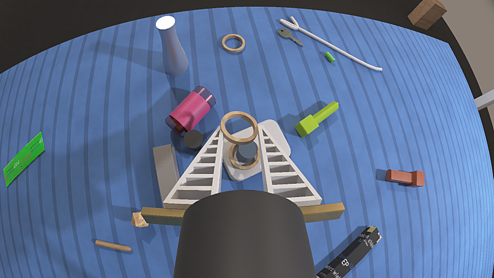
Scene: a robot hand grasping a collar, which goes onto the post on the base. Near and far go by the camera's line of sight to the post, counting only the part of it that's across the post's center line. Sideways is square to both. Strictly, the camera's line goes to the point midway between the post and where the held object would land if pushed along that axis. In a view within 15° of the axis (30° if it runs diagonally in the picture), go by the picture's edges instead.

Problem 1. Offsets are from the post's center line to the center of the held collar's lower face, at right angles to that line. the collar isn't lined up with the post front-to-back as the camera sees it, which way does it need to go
forward, toward the camera

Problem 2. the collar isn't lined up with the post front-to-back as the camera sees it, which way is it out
back, away from the camera

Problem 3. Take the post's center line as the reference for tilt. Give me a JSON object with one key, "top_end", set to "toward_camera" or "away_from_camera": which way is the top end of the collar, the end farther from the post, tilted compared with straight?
{"top_end": "away_from_camera"}

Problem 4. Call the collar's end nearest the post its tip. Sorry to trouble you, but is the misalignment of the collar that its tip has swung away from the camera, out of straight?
No

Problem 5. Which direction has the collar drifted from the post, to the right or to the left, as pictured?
It has drifted to the left.

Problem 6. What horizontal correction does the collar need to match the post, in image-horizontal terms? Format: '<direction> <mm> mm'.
right 15 mm
